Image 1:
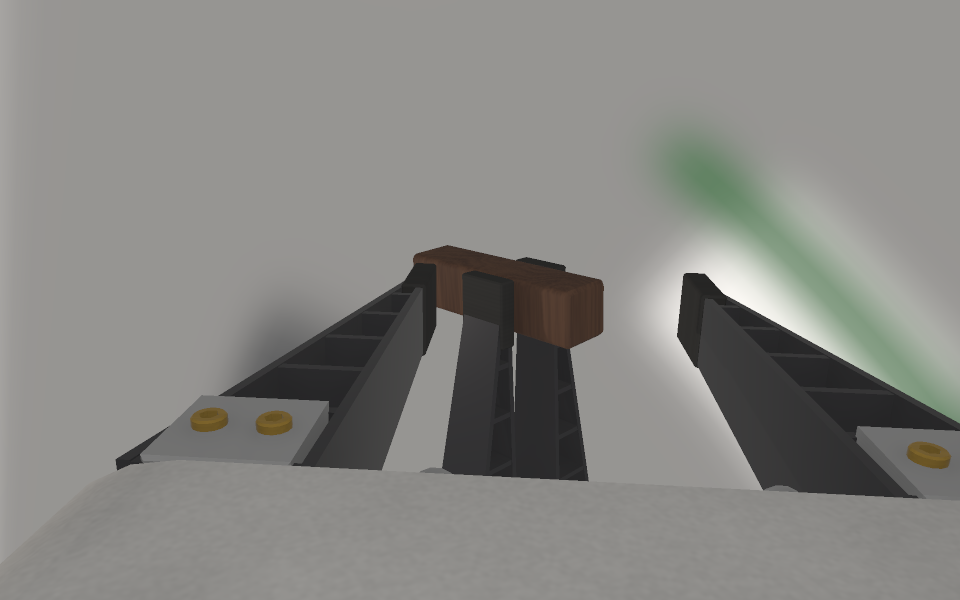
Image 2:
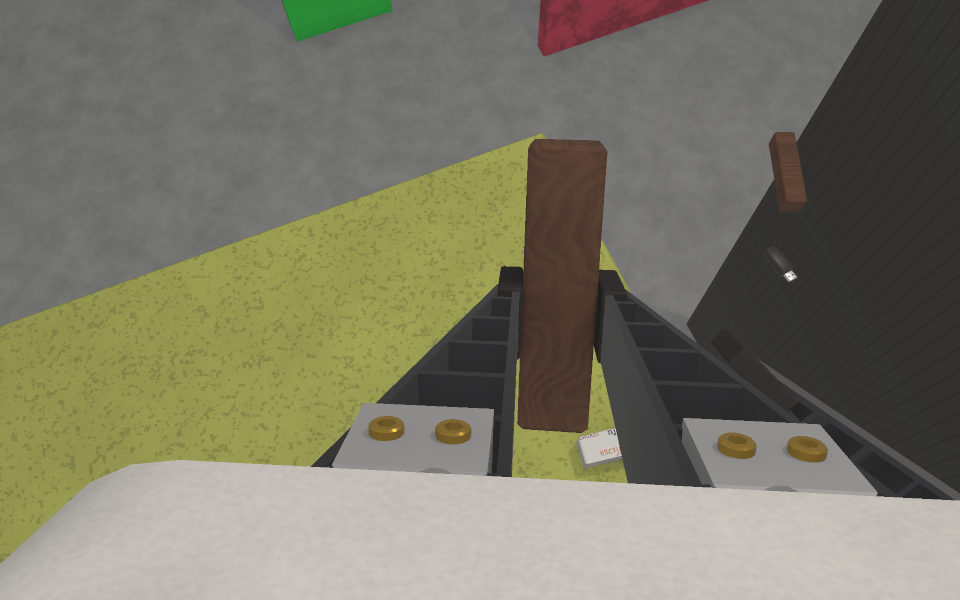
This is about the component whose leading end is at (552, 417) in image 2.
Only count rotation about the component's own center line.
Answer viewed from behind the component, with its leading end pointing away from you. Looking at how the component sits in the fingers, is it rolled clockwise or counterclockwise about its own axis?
clockwise

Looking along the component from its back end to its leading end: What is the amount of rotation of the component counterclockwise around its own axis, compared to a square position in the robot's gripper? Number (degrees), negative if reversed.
-2
